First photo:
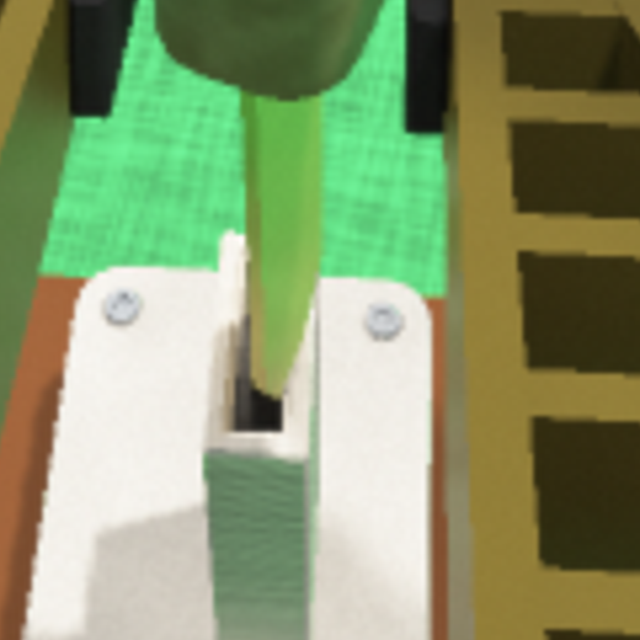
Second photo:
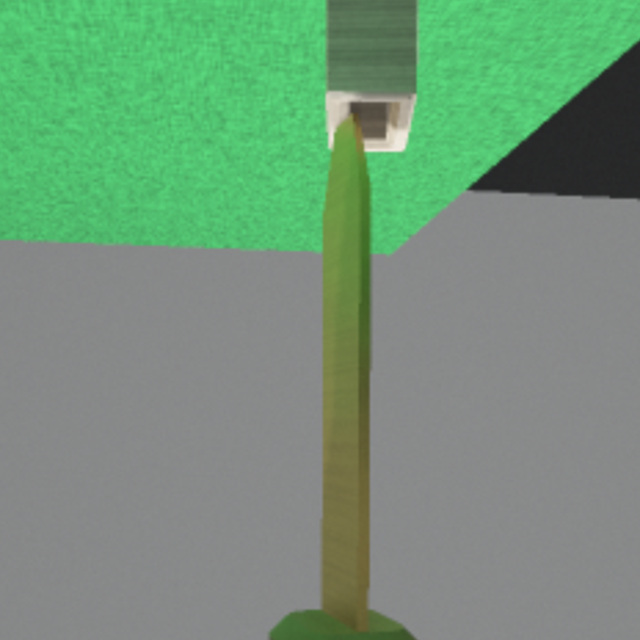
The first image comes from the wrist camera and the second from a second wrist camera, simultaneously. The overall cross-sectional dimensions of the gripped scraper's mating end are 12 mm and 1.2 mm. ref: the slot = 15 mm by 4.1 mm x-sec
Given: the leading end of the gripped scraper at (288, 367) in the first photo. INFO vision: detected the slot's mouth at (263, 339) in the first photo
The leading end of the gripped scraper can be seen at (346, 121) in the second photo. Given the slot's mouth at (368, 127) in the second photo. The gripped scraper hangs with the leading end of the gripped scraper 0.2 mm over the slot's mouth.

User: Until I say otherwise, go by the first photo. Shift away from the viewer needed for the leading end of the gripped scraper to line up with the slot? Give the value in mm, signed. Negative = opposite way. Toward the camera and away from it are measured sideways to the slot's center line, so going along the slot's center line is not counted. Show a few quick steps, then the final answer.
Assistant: The first photo: leading end at (288, 367), slot at (263, 339)
The second photo: leading end at (346, 121), slot at (368, 127)
Let g be the gap along the axis, d the offset away from the first photo's camera, and s the offset to the right in the first photo
s ≈ 2.1 mm
In the first photo it looks -2.3 mm out along the axis: 0.46 g + 0.89 d - 0.01 s = -2.3
In the second photo it looks -0.5 mm out along the axis: 0.96 g + 0.28 d + 0.02 s = -0.5
Solving: g = 0.2 mm, d = -2.7 mm
=> 2.7

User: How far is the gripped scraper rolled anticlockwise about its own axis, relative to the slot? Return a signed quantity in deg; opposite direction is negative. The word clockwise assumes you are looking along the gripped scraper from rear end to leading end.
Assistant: -18

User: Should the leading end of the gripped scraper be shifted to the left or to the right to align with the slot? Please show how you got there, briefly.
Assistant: Leading end at (288, 367), slot at (263, 339)
Gap along the axis ≈ 0.2 mm
Pushed straight in, it lands at (288, 368)
Its miss has a component of 24.9 px to the right
Scale that way ≈ 11.92 px/mm
Offset = 24.9 / 11.92 = 2.1 mm
=> Left
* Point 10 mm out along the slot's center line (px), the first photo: (261, 278)
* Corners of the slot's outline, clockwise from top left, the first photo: (246, 255), (293, 258), (281, 429), (230, 426)
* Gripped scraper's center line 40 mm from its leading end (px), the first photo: (284, 91)
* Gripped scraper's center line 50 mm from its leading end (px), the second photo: (344, 611)
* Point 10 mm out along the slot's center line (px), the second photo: (368, 224)
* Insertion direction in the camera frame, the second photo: [0.01, -1.00, -0.06]
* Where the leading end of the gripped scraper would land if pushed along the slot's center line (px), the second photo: (346, 119)
